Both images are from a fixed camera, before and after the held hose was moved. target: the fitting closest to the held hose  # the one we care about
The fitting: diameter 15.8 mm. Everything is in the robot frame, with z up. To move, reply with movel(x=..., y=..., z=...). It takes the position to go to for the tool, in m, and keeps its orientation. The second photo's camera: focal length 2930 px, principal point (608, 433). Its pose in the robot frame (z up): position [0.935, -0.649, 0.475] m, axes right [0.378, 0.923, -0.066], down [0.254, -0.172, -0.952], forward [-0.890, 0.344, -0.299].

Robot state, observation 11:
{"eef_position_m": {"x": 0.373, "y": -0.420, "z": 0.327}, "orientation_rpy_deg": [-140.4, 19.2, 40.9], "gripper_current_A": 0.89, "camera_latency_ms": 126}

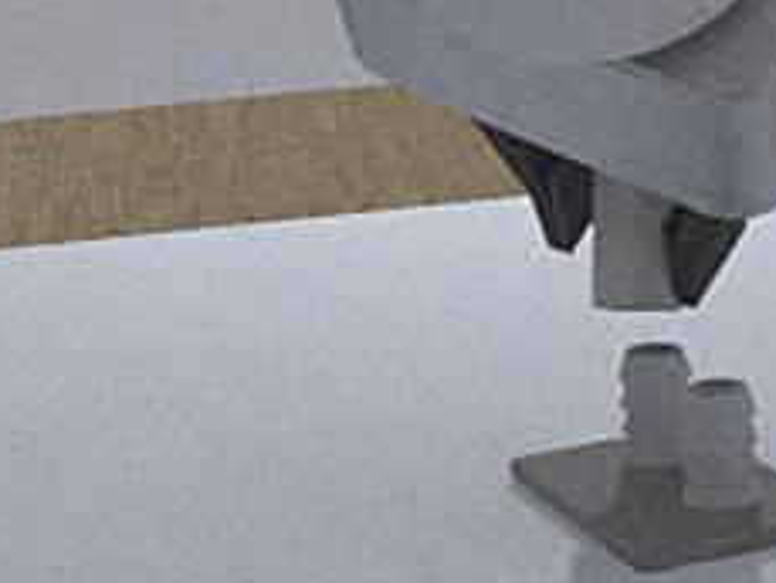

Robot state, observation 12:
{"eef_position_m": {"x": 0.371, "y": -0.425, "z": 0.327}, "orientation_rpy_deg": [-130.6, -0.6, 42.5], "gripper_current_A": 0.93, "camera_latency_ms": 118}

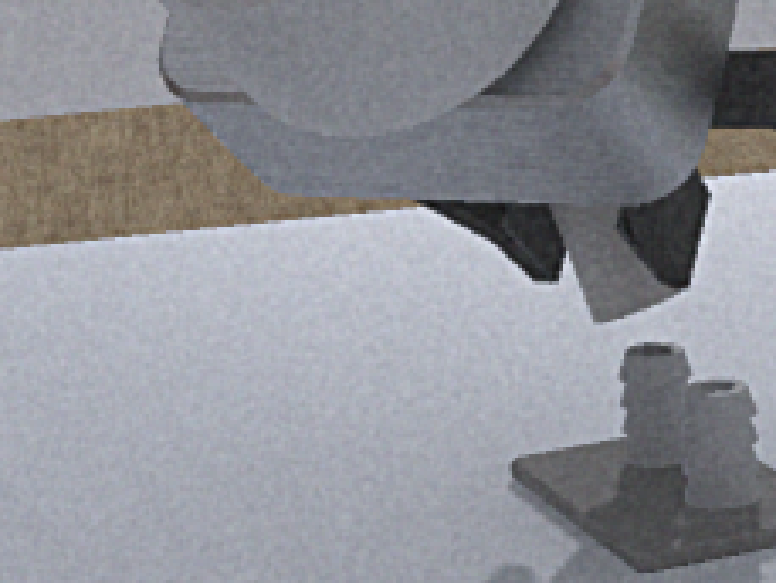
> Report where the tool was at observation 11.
{"x": 0.373, "y": -0.420, "z": 0.327}
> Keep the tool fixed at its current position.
movel(x=0.371, y=-0.425, z=0.327)
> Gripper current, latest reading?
0.93 A
